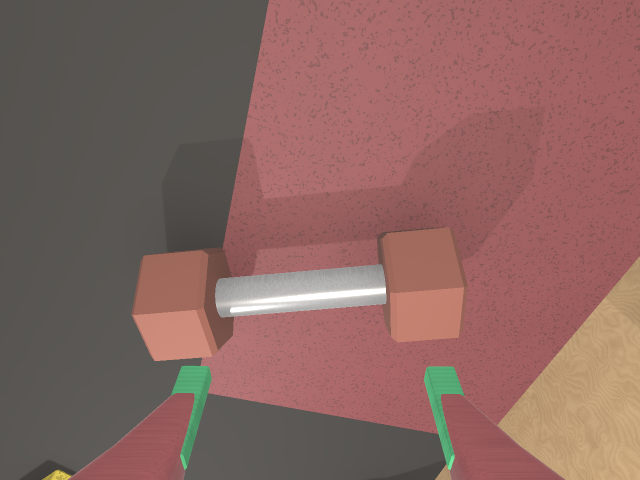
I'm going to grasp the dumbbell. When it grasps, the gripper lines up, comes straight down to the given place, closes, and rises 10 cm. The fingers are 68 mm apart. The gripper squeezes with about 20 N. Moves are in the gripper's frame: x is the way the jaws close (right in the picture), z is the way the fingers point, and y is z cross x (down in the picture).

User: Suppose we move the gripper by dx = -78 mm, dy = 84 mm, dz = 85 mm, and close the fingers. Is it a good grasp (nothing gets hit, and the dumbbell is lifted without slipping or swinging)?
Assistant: No

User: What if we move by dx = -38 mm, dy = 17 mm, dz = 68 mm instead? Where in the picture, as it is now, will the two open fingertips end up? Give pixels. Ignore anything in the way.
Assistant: [169, 283] and [309, 283]

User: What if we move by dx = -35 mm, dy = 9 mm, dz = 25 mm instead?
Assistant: [139, 335] and [316, 336]

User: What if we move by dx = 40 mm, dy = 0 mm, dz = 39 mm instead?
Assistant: [333, 294] and [502, 295]

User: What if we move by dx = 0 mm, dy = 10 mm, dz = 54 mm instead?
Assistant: [242, 290] and [394, 290]
